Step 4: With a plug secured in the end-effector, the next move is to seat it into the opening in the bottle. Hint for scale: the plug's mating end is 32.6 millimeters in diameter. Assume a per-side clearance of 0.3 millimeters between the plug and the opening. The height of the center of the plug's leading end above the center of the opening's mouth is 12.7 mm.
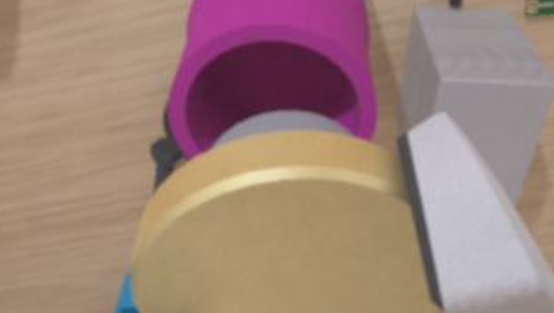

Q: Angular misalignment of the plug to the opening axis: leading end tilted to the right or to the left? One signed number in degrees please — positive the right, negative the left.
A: -4

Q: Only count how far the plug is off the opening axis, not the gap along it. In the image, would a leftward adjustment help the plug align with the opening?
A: Yes

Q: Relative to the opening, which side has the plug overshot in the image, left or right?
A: Right

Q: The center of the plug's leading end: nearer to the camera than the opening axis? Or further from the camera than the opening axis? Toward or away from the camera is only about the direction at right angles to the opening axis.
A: Further

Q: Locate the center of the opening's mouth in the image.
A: (272, 117)

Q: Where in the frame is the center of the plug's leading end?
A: (285, 175)

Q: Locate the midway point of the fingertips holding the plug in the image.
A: (286, 222)

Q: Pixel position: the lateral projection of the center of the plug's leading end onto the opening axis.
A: (269, 161)

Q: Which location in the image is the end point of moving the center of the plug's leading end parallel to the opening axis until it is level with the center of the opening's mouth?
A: (287, 131)
